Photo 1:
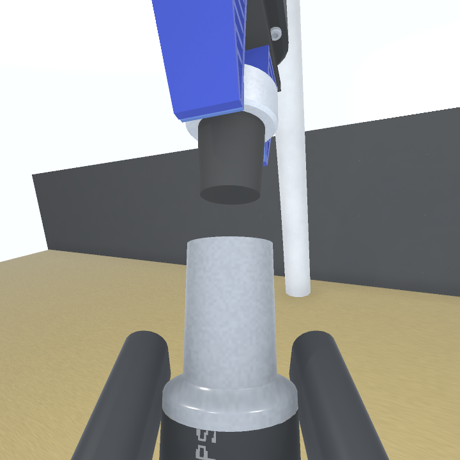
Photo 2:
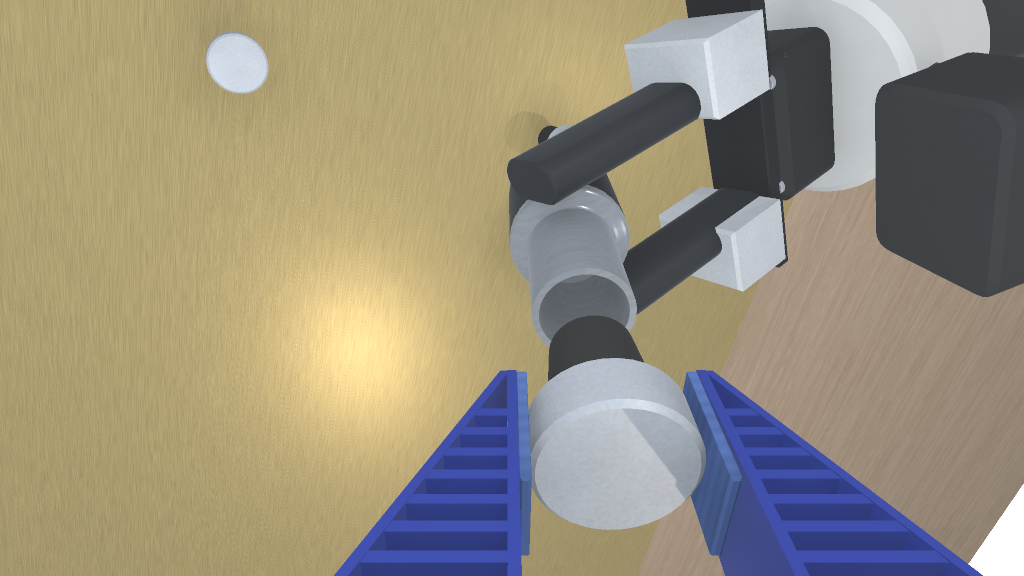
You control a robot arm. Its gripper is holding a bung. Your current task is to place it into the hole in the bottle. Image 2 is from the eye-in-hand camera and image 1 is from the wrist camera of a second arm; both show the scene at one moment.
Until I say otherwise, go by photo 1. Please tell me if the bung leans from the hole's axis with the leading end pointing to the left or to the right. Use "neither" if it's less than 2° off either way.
neither
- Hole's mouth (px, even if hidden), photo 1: [230, 244]
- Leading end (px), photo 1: [230, 195]
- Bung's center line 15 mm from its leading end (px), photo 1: [231, 148]
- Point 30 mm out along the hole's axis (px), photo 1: [230, 146]
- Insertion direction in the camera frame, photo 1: [0.00, 0.98, -0.21]
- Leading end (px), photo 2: [591, 351]
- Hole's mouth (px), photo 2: [584, 314]
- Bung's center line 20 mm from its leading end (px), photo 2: [605, 416]
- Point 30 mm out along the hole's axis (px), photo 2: [602, 402]
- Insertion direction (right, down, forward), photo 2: [0.00, -0.50, 0.86]
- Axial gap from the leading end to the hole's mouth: 14.3 mm
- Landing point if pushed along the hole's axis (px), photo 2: [583, 314]
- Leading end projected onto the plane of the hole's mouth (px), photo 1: [230, 244]
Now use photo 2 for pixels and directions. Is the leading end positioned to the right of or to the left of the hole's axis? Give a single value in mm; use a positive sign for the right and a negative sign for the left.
-0.1
